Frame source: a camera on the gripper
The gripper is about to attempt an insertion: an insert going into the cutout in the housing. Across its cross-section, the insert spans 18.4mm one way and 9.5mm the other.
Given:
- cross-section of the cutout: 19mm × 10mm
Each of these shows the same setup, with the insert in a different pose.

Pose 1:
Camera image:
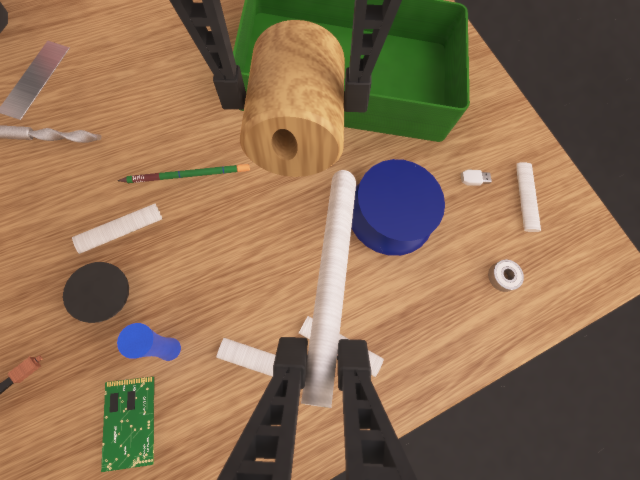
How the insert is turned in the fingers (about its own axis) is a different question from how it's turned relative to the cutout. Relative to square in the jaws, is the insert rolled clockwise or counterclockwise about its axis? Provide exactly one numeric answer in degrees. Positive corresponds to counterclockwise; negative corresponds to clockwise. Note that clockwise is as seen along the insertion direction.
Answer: +4

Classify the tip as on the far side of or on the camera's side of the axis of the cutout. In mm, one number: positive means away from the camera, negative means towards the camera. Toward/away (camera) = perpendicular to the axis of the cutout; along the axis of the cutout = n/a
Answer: +7

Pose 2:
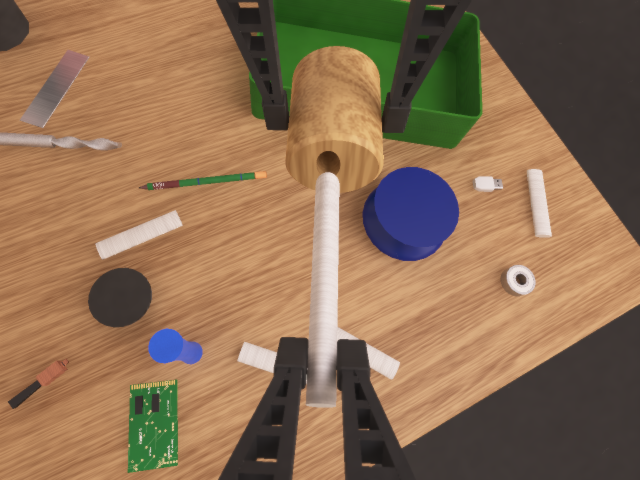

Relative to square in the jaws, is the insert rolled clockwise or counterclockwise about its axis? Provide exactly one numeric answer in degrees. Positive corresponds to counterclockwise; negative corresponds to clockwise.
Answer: 0

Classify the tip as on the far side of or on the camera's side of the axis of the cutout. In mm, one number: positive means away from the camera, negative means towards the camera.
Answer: 0

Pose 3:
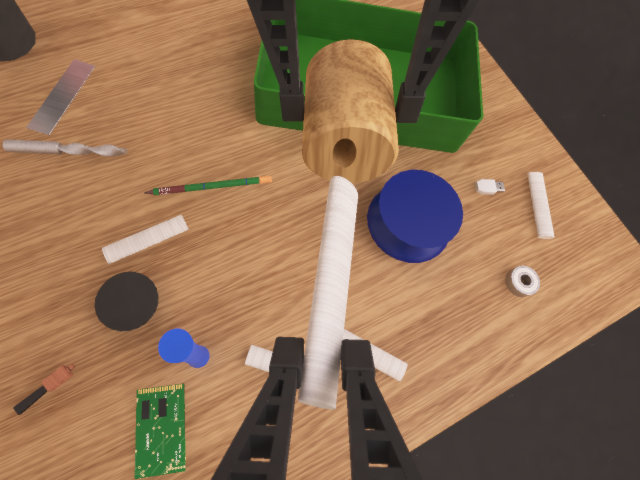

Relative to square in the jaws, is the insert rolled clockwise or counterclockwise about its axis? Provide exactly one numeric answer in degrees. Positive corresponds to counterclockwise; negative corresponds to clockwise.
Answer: +26

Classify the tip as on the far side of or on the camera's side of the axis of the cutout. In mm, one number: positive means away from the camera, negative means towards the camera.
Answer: +2

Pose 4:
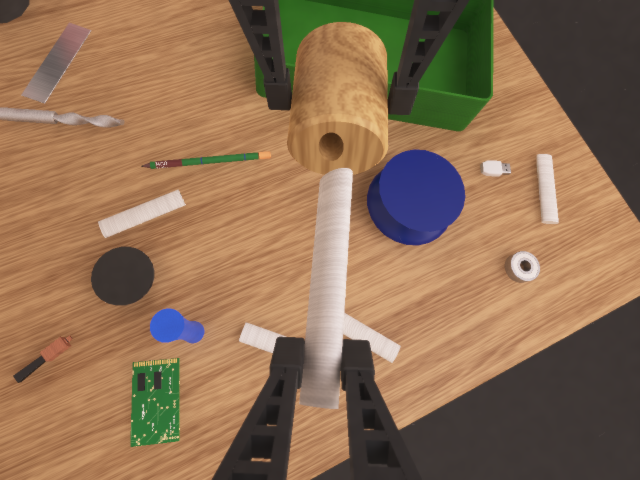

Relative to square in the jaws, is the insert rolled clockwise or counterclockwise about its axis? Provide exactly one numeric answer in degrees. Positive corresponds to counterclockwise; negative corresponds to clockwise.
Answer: -31

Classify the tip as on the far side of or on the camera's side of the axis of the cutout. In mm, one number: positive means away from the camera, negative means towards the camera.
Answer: 0

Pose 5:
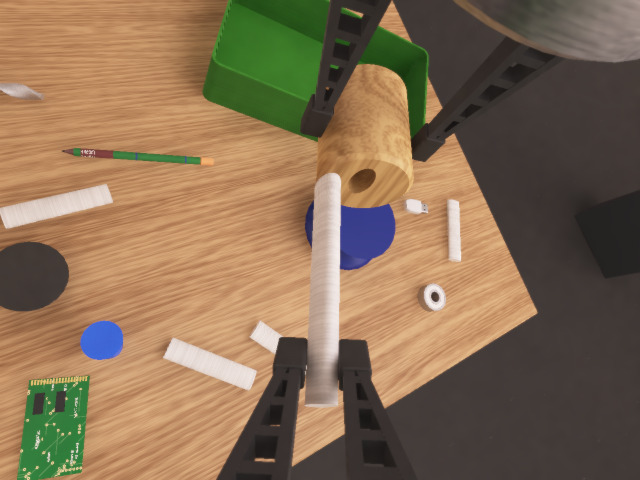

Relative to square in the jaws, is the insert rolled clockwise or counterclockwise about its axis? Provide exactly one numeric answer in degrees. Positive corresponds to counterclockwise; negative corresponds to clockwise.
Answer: -15

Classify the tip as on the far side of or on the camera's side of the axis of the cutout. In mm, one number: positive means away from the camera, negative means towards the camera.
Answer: -5

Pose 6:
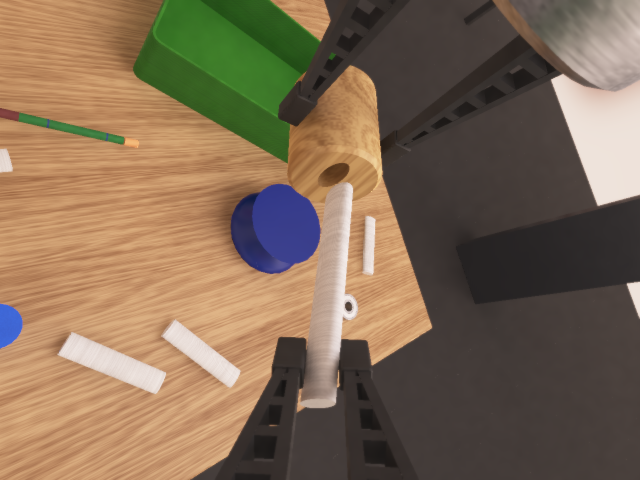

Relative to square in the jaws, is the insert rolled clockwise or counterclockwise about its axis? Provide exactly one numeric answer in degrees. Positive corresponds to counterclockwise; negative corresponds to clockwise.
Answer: -21

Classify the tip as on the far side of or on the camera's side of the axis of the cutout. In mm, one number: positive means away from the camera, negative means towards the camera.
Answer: +2

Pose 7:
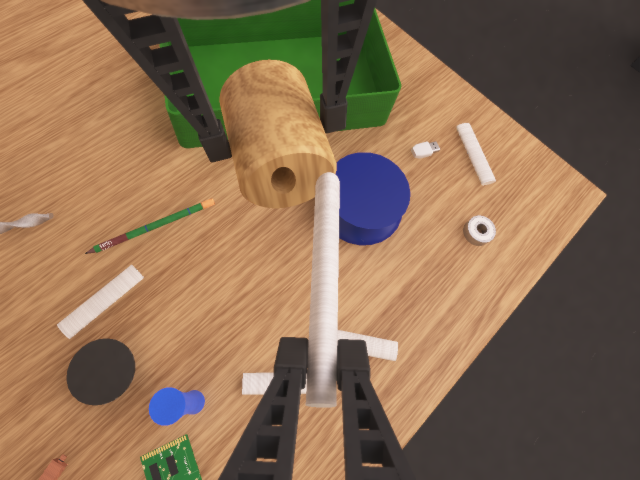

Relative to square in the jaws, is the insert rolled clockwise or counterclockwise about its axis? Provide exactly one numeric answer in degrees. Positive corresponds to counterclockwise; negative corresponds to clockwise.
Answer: -4

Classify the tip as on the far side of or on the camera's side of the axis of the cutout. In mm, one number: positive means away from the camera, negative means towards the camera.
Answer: +3
